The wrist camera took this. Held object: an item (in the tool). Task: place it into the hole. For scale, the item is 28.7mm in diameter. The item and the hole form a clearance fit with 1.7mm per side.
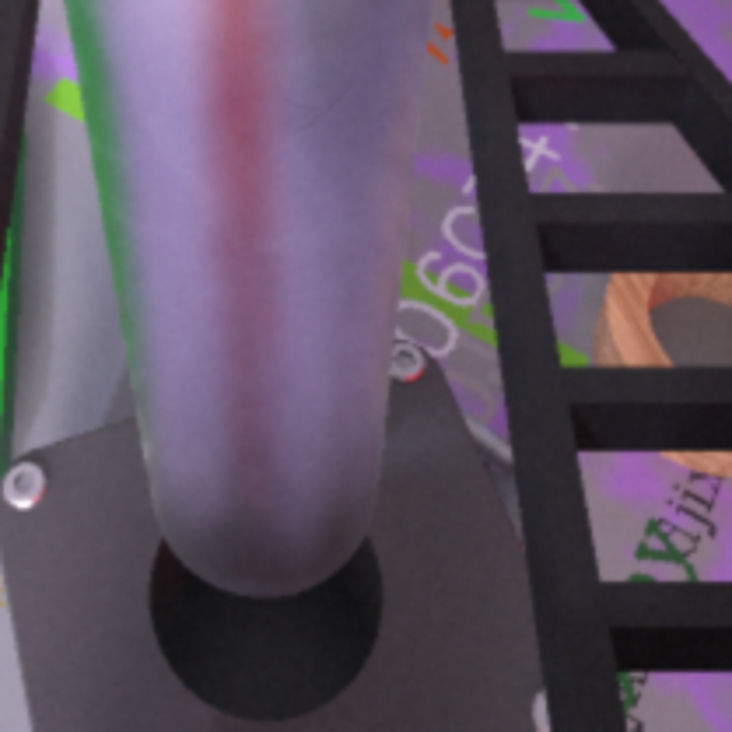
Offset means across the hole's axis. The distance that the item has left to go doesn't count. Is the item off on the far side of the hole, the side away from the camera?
Yes

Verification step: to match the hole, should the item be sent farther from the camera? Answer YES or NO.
NO
